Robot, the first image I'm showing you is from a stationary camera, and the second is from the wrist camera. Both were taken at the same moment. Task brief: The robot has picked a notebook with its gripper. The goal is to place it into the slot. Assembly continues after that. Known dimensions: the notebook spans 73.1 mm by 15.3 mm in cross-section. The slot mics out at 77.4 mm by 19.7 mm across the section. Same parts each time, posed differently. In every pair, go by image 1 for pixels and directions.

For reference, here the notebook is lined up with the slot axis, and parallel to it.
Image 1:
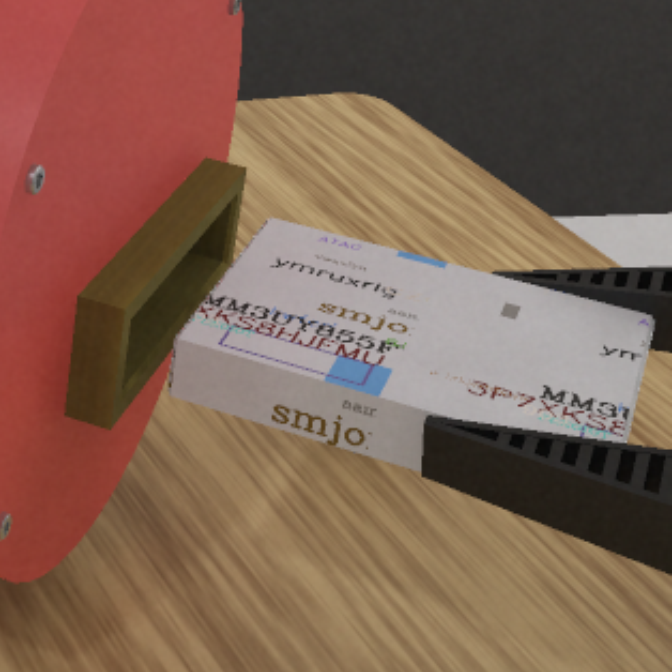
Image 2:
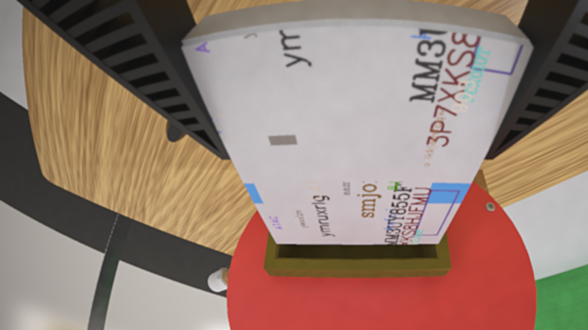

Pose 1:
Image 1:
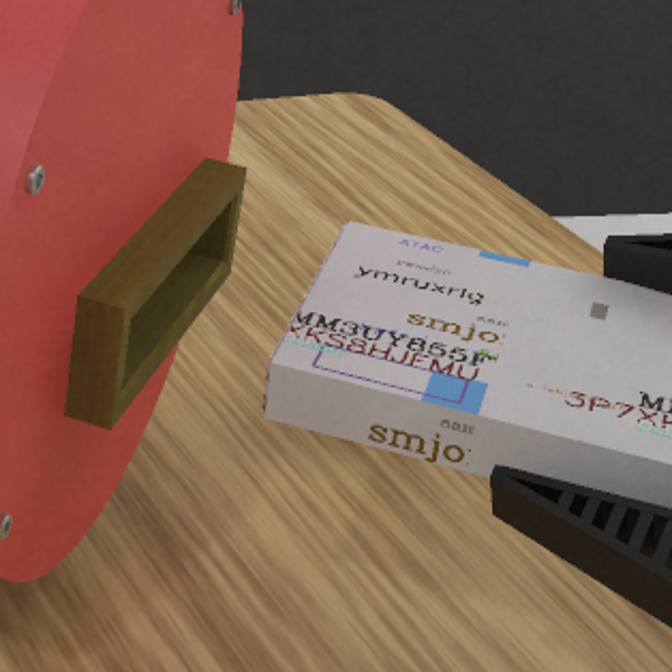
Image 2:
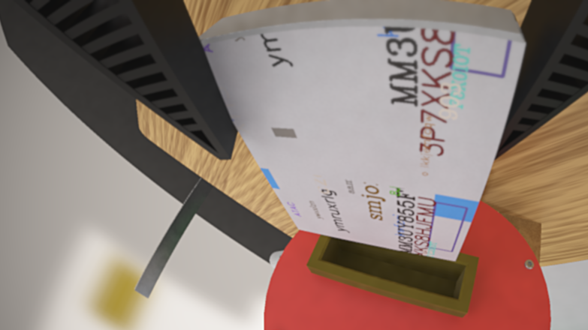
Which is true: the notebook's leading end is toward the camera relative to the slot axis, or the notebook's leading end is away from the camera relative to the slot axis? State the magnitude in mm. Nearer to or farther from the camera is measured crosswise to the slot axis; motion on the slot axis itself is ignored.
Away, 7.2 mm

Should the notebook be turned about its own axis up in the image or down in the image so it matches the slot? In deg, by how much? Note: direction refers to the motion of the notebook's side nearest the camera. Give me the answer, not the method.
Up, 4°
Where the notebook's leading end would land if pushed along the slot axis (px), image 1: (192, 281)

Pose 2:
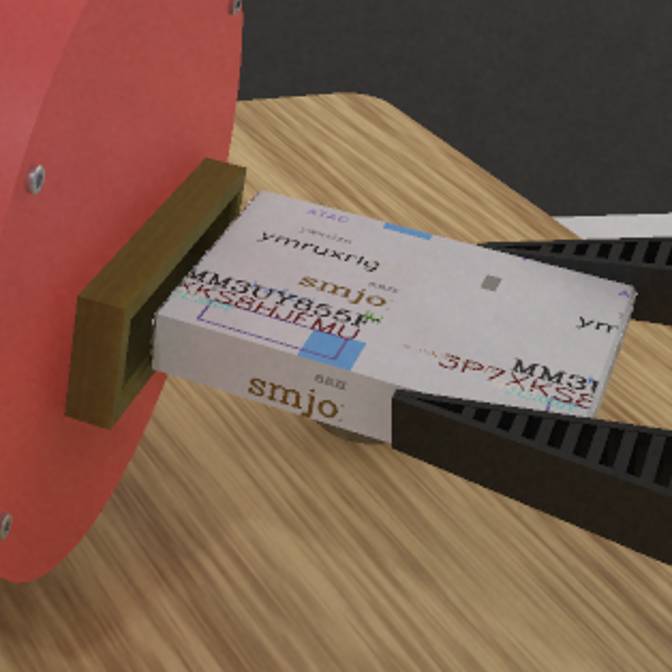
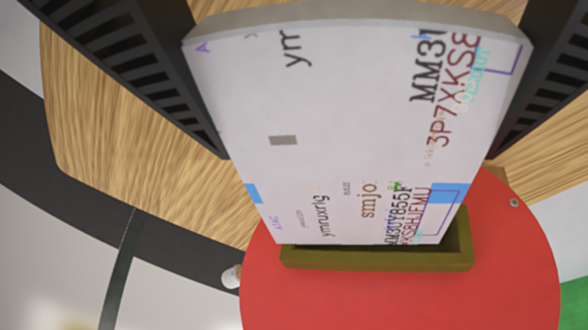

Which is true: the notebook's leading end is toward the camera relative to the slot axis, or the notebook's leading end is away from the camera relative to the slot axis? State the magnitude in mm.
Away, 7.9 mm

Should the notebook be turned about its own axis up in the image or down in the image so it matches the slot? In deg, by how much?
Up, 3°
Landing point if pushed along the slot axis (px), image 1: (196, 270)

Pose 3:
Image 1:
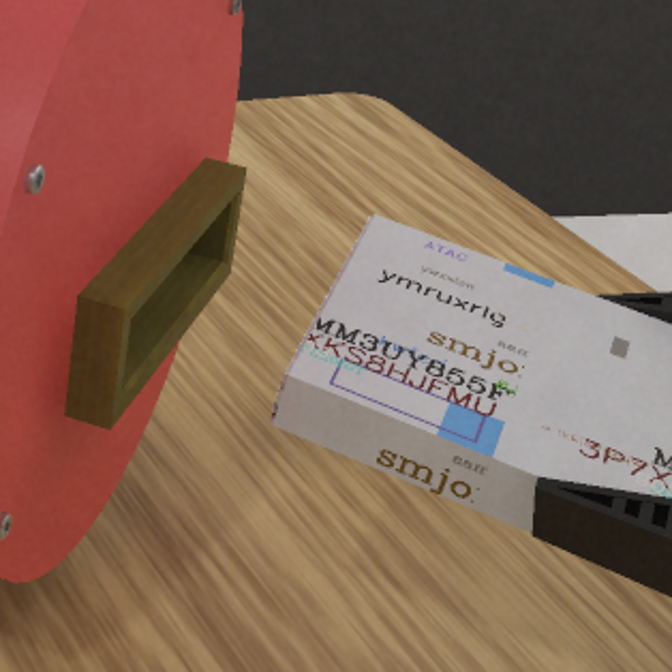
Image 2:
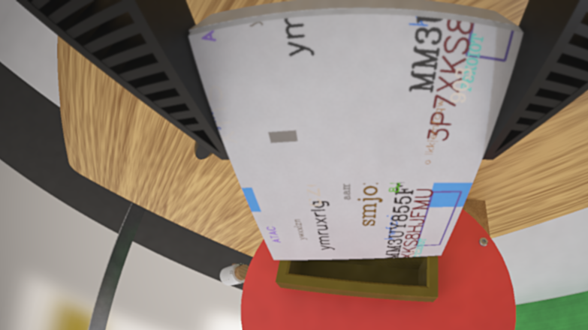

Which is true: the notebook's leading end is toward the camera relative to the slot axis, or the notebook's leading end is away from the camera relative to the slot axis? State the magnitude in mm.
Toward, 1.6 mm

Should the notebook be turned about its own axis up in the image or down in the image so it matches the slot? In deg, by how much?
Up, 7°
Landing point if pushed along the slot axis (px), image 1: (186, 274)

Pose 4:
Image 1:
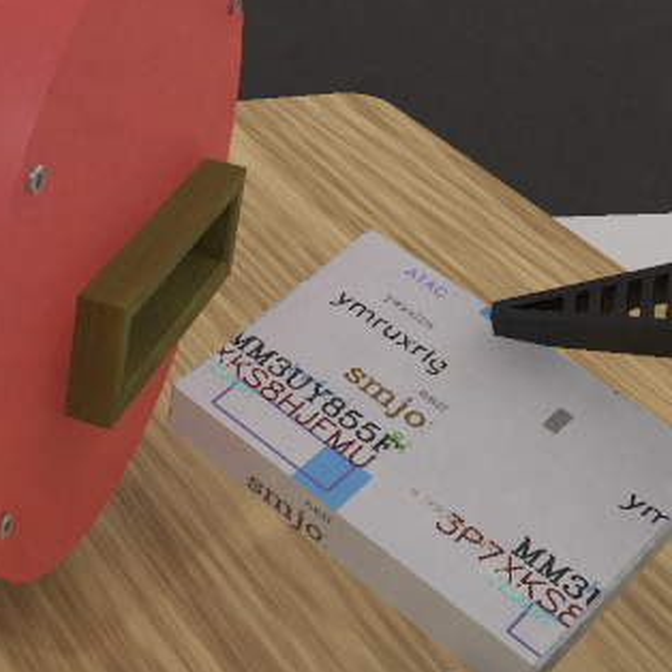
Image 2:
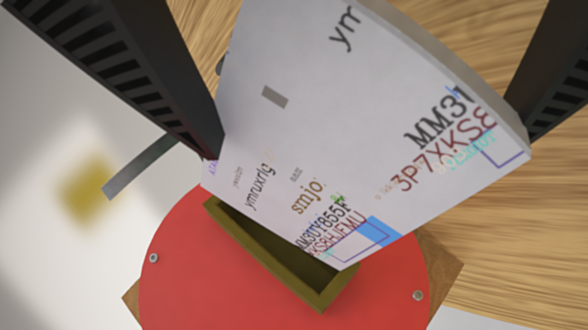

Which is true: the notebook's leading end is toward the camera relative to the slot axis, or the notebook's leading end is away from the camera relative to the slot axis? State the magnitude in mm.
Toward, 4.7 mm

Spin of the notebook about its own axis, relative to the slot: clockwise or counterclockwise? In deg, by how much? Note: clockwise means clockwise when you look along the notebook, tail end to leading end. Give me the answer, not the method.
Counterclockwise, 18°
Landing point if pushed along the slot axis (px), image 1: (176, 296)
